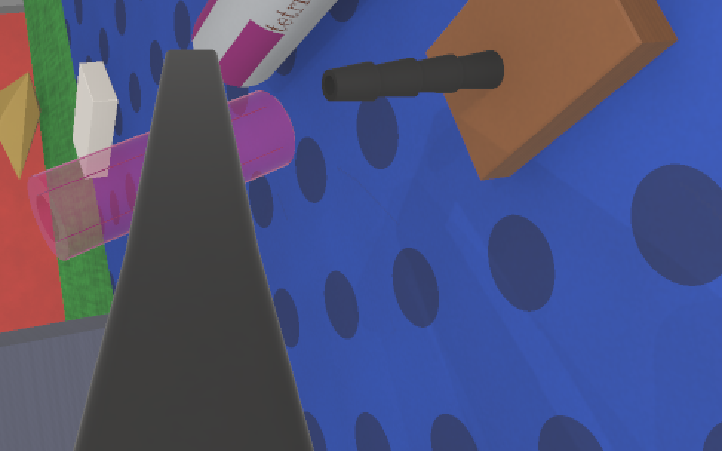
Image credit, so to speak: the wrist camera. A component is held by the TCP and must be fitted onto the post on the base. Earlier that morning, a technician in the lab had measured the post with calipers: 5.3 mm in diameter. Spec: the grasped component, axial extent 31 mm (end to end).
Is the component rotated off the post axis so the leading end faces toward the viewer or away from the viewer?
Away
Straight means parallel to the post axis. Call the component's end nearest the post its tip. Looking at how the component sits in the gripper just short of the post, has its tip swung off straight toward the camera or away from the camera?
Its tip has swung 8° away from the camera.
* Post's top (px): (329, 85)
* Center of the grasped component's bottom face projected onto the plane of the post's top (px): (331, 121)
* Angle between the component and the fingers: 57 degrees
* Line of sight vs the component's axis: 59 degrees
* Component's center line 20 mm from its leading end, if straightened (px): (117, 145)
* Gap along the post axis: 8.4 mm
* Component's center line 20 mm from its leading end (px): (133, 183)
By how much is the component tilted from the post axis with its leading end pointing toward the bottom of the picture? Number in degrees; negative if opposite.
-13
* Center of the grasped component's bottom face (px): (271, 128)
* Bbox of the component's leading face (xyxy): [248, 90, 296, 165]
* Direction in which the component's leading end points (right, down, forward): [0.84, -0.34, 0.43]
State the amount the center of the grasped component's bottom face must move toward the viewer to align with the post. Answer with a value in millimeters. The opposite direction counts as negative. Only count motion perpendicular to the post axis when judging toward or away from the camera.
0.4
